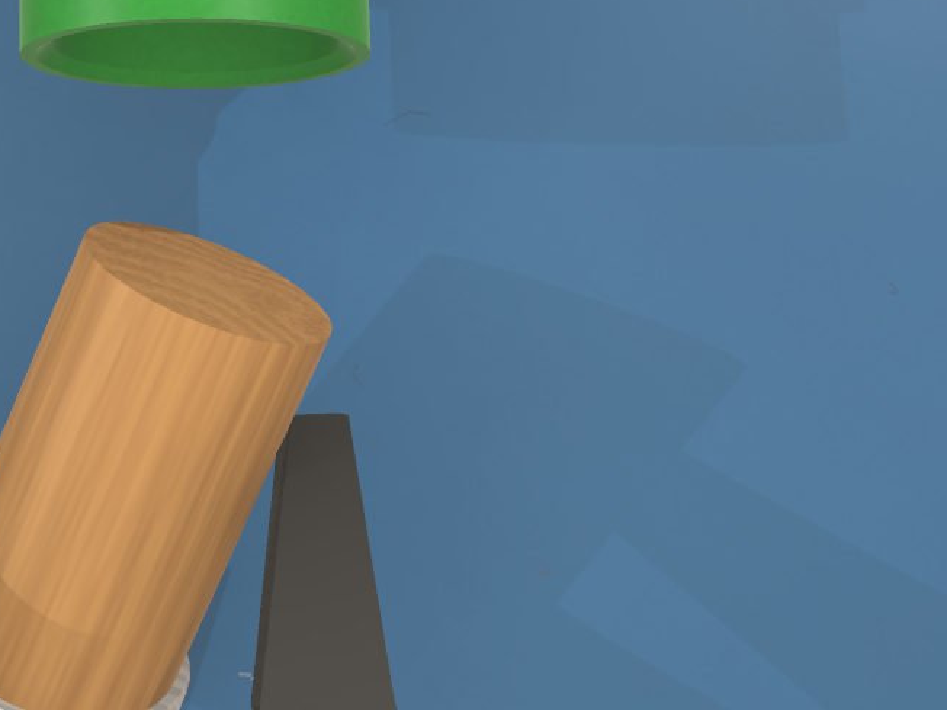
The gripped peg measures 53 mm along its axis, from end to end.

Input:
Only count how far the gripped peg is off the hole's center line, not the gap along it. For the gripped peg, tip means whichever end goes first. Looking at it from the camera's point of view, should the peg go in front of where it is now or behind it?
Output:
front
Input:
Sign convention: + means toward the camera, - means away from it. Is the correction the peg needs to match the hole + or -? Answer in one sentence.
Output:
The correction is +.
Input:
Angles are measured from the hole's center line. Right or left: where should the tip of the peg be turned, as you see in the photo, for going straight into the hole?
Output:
left
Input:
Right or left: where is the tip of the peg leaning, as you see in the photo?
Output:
right
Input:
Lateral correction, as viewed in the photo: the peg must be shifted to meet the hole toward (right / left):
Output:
Left
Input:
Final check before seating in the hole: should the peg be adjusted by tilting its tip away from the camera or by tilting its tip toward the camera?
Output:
It should be adjusted by tilting its tip 20° away from the camera.
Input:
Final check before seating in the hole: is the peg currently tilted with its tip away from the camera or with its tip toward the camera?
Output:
It is tilted with its tip 20° toward the camera.
